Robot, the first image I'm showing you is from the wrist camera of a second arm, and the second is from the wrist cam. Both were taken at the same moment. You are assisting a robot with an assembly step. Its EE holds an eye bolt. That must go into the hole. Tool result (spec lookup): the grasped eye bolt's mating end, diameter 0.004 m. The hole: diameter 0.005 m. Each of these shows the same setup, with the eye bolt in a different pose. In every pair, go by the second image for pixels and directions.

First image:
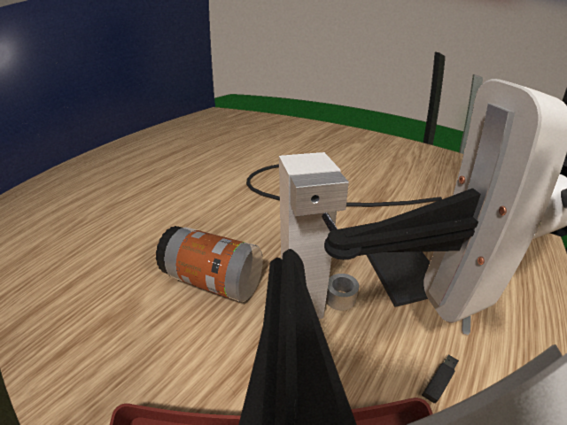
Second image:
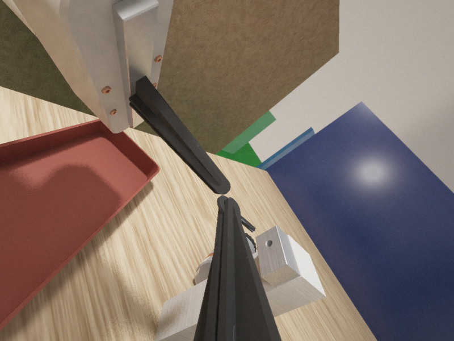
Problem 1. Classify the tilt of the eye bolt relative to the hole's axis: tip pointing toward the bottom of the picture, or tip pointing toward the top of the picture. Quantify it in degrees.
0 degrees
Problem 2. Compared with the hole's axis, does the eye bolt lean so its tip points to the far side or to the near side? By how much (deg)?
0 degrees
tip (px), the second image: (253, 229)

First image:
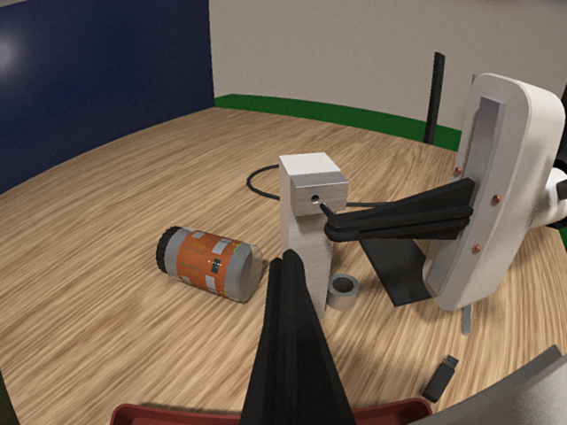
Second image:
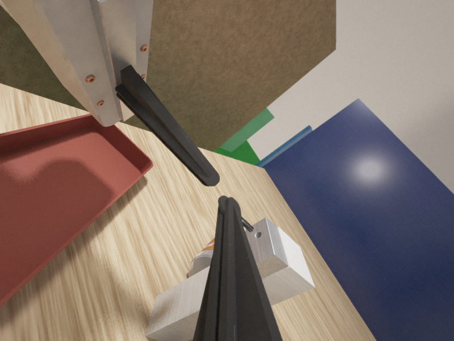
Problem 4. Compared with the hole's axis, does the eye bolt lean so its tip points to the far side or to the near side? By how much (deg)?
4 degrees to the far side
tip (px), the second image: (251, 229)
